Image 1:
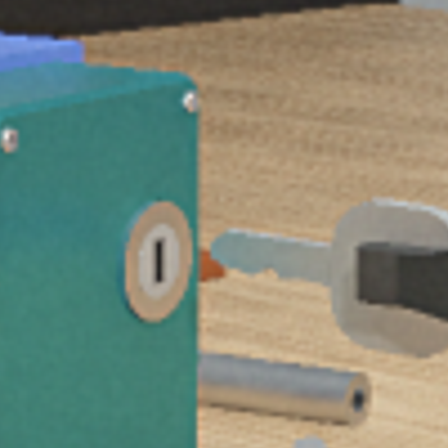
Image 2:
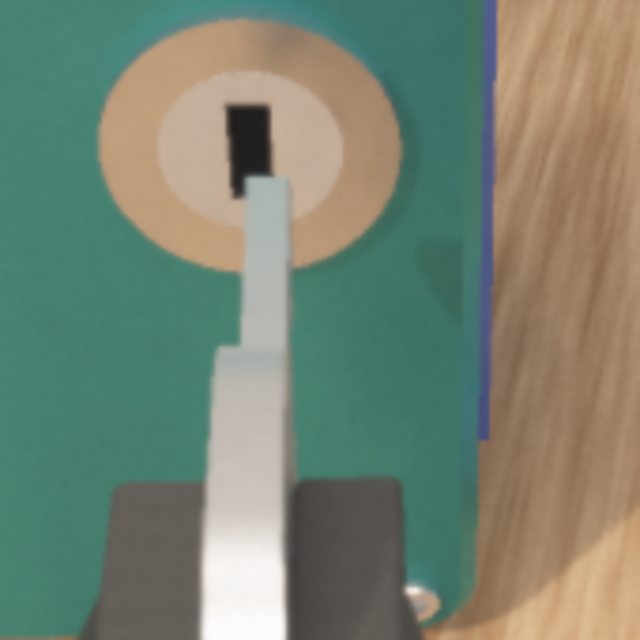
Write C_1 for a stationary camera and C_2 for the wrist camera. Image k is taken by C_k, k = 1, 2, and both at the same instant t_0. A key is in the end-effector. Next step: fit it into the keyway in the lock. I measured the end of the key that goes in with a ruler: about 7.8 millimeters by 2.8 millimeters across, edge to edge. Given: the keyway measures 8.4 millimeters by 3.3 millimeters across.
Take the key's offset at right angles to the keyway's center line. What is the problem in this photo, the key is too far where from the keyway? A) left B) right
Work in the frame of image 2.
B
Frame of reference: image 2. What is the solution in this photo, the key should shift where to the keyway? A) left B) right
A
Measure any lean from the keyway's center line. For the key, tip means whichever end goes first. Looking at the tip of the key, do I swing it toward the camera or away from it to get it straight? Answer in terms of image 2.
Away
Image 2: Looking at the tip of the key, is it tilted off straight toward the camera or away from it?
Toward
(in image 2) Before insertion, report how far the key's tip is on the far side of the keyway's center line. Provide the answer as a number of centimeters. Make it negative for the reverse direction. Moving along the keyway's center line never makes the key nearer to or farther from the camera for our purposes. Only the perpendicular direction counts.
-0.4
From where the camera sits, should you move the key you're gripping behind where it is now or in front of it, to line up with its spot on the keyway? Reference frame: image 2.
Behind
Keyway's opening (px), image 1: [159, 261]
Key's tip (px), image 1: [214, 248]
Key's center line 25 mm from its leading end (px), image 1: [329, 266]
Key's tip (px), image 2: [271, 197]
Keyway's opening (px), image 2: [250, 151]
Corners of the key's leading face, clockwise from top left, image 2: [250, 184], [290, 183], [292, 210], [252, 211]
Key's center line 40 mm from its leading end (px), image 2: [260, 624]
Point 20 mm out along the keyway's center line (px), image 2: [240, 314]
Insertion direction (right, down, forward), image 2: [-0.03, -0.62, 0.79]
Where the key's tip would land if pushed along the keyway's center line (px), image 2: [275, 112]
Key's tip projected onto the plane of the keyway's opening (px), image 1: [165, 241]
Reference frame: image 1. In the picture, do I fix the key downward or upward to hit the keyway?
Fix it downward in the picture.
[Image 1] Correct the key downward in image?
Yes
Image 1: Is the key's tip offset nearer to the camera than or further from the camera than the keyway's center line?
Further
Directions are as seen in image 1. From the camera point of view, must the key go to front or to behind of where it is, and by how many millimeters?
To front, 1 mm
